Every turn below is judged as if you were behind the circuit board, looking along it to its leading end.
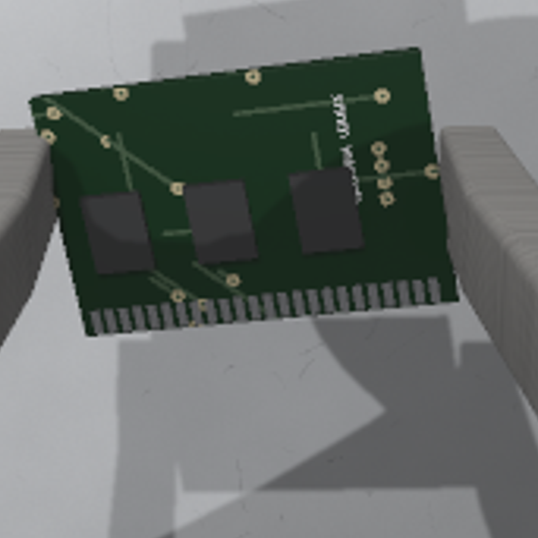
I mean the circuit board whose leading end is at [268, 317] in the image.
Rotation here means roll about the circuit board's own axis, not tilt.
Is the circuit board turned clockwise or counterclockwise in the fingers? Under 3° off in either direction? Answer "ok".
Clockwise
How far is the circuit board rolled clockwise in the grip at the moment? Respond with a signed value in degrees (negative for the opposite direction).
7
